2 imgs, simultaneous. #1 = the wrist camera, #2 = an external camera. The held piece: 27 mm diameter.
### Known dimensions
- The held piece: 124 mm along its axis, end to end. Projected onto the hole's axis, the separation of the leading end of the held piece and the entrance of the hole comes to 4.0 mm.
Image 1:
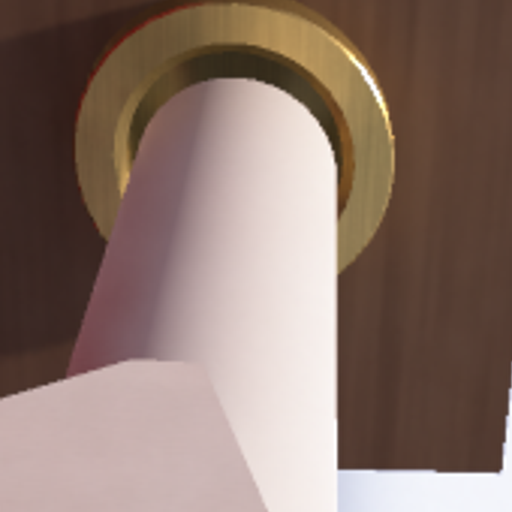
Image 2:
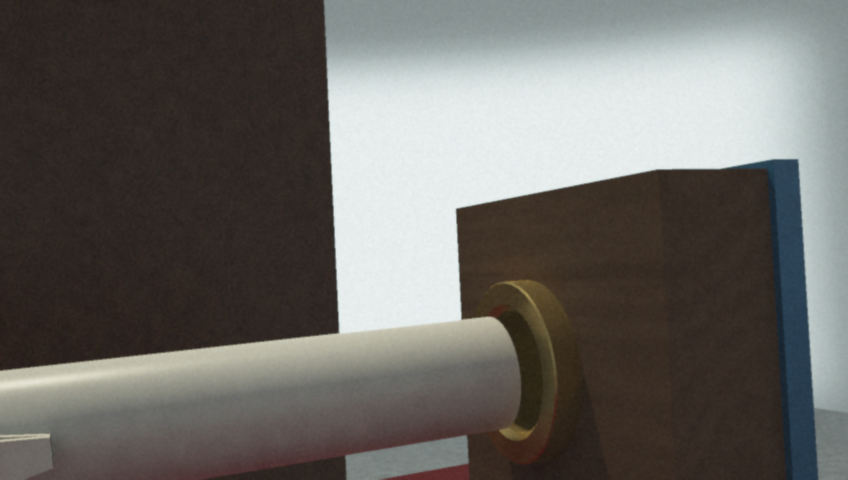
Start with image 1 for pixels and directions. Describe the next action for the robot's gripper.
It's lined up and straight, so push it straight in.
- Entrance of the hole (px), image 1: [235, 162]
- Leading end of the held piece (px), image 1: [236, 176]
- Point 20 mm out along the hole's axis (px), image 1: [232, 216]
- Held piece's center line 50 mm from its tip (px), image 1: [214, 326]
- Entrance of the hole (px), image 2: [508, 372]
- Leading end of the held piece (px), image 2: [494, 372]
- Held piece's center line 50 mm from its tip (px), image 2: [290, 400]
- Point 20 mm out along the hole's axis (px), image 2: [432, 380]
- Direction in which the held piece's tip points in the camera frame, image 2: [0.93, -0.07, 0.37]
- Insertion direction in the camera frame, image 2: [0.92, -0.04, 0.39]
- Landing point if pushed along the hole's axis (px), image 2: [508, 371]
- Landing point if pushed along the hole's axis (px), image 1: [237, 166]
